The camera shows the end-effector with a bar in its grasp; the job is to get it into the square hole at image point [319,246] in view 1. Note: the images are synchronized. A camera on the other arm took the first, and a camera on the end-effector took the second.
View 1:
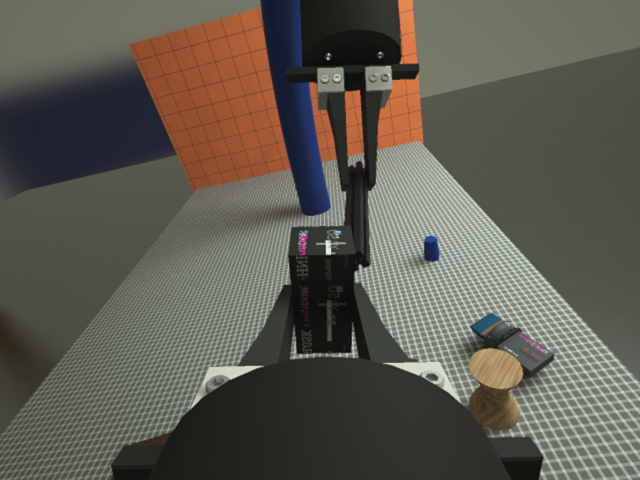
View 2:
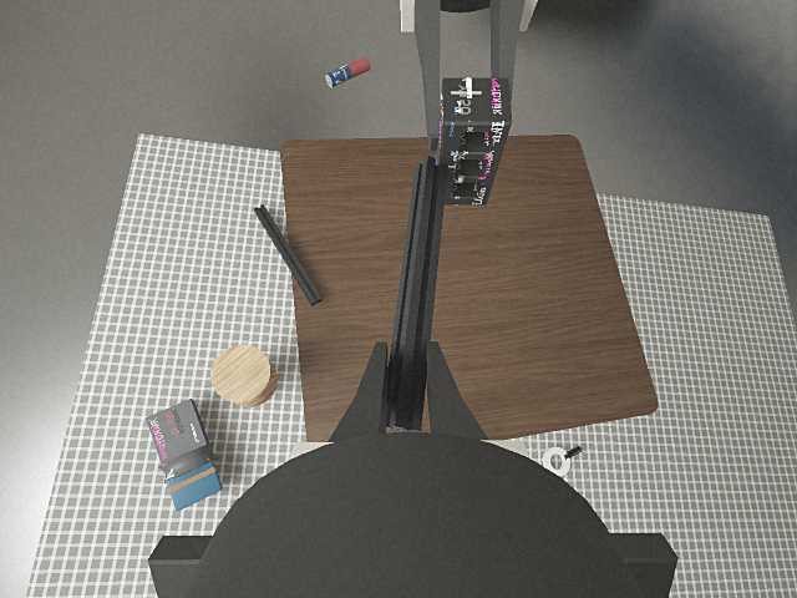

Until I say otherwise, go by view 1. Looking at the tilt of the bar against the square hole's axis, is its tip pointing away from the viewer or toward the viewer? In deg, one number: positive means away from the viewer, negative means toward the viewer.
1

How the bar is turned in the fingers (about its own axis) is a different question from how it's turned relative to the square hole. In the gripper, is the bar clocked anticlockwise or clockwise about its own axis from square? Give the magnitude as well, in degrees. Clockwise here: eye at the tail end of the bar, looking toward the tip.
clockwise, 31°

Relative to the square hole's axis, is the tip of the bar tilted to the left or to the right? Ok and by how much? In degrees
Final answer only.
left, 6°

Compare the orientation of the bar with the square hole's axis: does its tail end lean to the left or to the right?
right

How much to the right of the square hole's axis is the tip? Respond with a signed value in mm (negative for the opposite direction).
16.3

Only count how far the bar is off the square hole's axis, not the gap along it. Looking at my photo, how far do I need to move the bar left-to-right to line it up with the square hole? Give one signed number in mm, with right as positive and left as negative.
-16.3 mm

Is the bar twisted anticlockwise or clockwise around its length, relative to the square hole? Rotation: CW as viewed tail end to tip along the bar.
clockwise

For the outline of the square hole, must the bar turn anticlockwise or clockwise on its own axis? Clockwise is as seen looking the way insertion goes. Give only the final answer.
anticlockwise

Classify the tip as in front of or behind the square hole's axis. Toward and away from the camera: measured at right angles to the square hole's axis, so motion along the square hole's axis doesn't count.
behind

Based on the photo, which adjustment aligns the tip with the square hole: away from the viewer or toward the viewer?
toward
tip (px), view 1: (356, 262)
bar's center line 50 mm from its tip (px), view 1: (356, 208)
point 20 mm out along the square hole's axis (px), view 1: (318, 223)
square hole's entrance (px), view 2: (476, 143)
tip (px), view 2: (431, 166)
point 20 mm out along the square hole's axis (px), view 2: (478, 186)
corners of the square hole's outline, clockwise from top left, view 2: (463, 133), (494, 133), (488, 153), (459, 153)
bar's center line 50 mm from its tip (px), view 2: (418, 273)
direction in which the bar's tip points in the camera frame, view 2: [0.12, -0.92, 0.37]
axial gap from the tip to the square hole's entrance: 2.6 mm
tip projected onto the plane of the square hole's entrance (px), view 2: (431, 161)
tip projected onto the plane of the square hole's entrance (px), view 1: (356, 265)

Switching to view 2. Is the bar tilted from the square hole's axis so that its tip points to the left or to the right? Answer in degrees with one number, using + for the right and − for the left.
6

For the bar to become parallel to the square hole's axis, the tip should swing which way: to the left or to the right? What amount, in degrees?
left, 6°

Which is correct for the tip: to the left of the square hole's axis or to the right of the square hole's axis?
left

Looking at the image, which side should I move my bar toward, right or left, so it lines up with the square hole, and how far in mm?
Right, 18.4 mm
